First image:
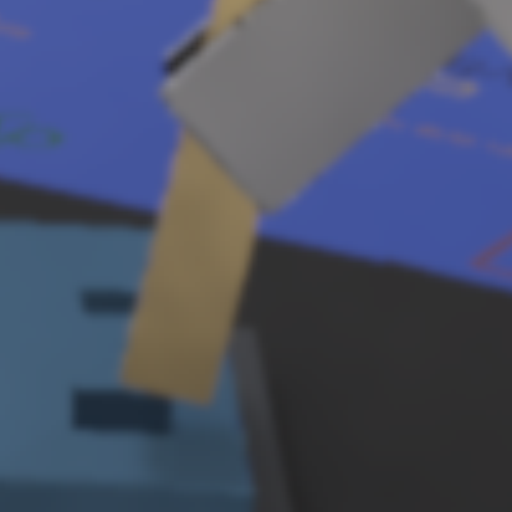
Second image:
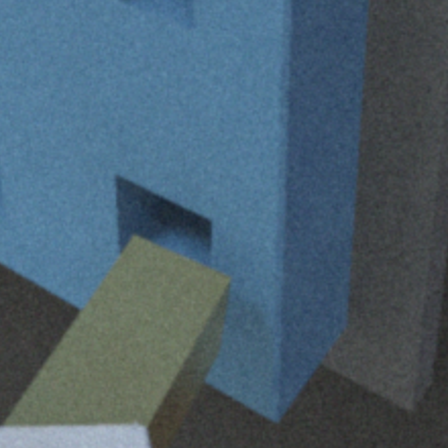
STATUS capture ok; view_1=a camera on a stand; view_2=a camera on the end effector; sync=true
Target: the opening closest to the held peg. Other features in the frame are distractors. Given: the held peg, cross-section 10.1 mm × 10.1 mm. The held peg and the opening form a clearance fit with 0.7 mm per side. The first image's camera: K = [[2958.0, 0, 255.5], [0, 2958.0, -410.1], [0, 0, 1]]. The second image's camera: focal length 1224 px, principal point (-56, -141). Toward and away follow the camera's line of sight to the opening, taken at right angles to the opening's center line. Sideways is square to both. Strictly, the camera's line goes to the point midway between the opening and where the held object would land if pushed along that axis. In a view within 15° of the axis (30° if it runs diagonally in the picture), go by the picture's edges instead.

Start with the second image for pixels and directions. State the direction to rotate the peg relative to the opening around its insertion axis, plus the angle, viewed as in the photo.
counterclockwise, 5.2°
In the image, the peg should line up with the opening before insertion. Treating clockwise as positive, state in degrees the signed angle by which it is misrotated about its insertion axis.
+5.2°
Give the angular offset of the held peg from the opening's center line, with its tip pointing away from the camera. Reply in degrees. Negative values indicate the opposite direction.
7.9
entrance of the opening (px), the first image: (123, 411)
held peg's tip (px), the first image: (166, 380)
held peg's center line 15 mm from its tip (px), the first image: (199, 249)
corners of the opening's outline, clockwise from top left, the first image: (70, 387), (171, 392), (177, 435), (72, 430)
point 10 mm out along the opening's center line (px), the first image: (130, 324)
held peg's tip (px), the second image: (176, 293)
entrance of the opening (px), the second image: (163, 238)
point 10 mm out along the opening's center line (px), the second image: (106, 300)
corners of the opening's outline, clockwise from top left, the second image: (114, 173), (211, 220), (212, 304), (119, 254)
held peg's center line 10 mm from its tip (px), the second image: (133, 363)
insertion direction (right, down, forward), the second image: [0.66, -0.40, 0.63]
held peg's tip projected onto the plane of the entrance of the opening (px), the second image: (200, 266)
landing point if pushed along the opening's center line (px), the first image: (163, 417)
